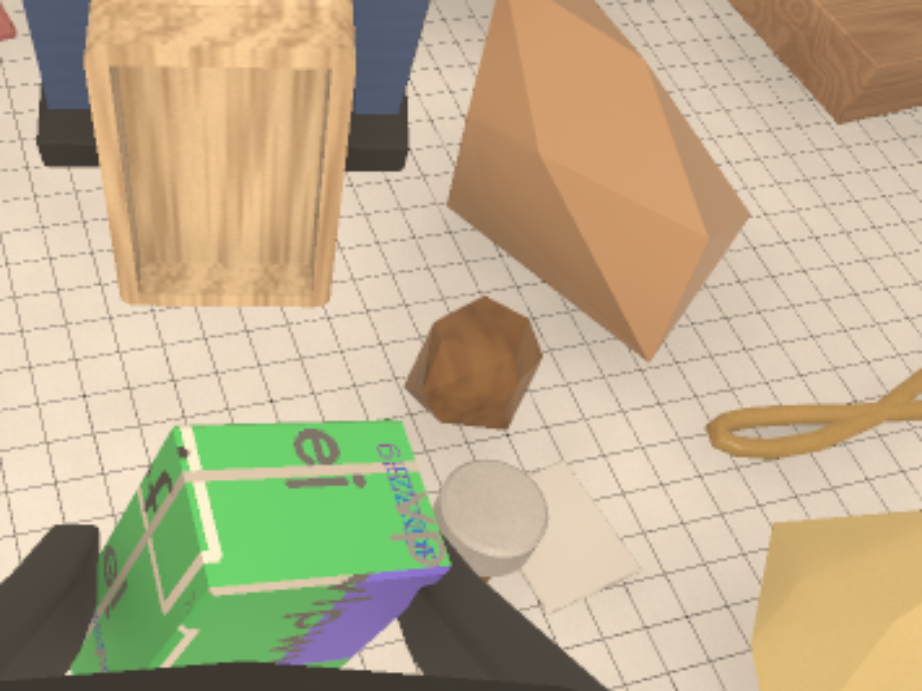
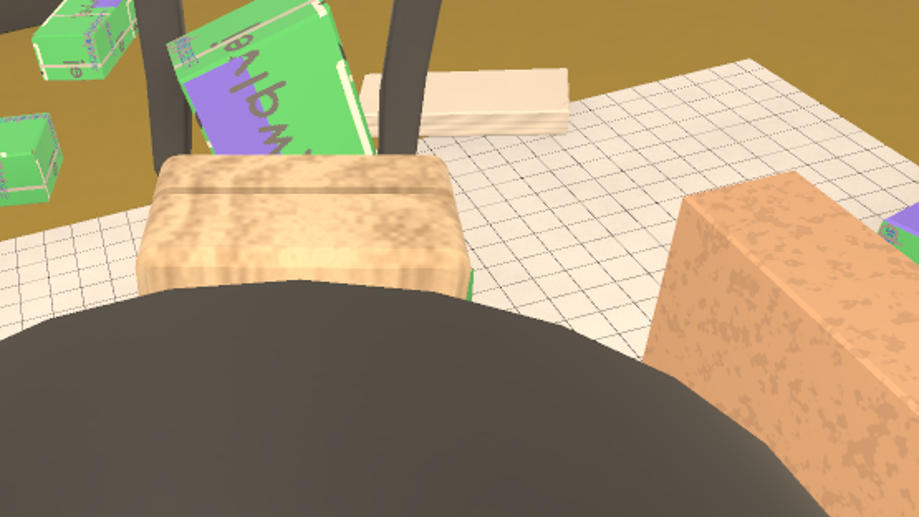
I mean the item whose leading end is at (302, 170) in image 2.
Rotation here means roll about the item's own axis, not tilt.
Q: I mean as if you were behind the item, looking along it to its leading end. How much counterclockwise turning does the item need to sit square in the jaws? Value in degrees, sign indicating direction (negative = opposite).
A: 20.3
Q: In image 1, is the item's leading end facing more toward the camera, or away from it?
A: Away
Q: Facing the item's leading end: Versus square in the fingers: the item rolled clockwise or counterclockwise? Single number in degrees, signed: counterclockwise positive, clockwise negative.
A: 20.3
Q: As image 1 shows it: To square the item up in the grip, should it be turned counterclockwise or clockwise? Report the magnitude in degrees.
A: Counterclockwise, 20.3°
